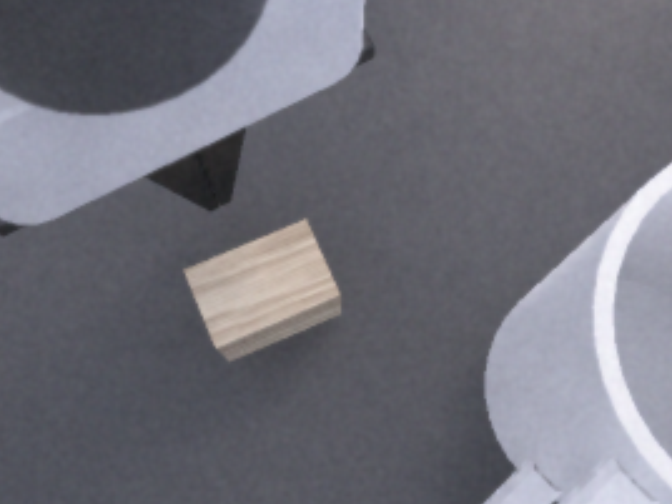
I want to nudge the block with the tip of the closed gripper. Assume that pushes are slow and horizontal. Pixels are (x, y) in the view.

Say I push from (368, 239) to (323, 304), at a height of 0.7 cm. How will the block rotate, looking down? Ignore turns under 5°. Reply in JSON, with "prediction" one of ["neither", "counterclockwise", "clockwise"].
{"prediction": "clockwise"}
